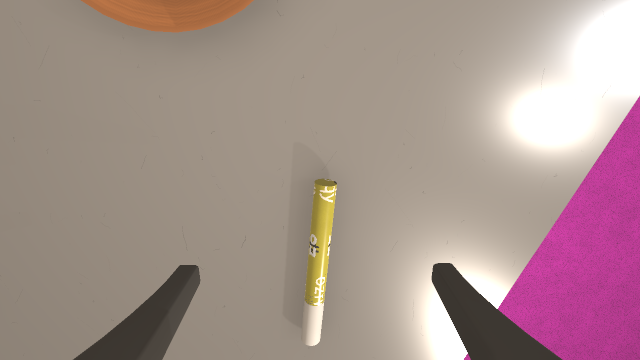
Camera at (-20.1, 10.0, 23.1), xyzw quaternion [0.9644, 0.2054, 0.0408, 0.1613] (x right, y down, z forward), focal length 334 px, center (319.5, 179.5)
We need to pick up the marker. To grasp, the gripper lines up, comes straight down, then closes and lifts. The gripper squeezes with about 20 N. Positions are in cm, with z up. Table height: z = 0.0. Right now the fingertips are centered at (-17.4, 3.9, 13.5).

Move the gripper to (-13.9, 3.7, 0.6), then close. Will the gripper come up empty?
Yes.

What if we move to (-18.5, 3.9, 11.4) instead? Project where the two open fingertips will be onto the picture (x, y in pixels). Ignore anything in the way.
(192, 231) and (391, 230)

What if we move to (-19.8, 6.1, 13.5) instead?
(145, 191) and (400, 190)
